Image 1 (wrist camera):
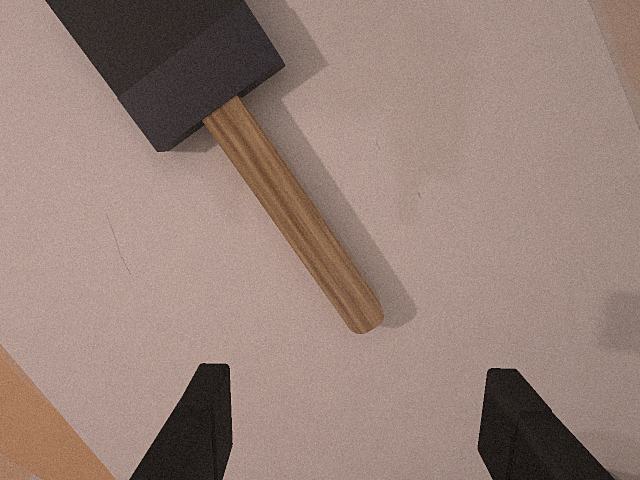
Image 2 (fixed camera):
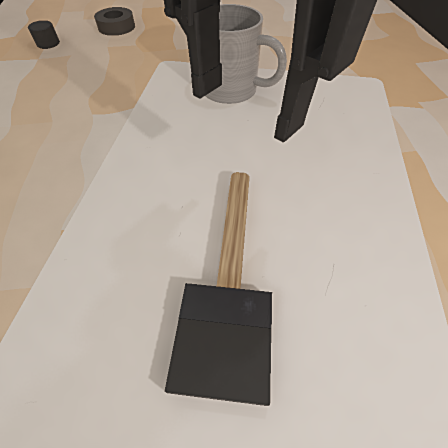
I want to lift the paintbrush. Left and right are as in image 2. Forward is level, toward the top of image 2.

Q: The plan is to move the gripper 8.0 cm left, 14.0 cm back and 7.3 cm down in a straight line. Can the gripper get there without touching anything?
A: Yes.
